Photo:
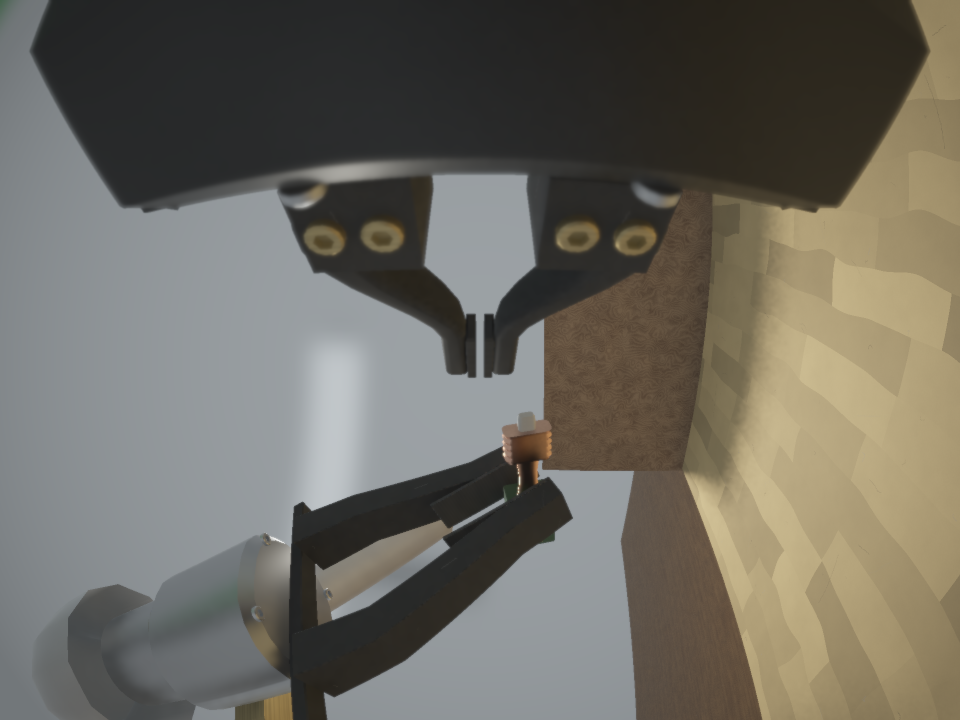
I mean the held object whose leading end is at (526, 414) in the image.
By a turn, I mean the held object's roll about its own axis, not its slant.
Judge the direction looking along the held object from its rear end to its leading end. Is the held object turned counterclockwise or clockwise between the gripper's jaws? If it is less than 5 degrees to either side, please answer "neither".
Counterclockwise
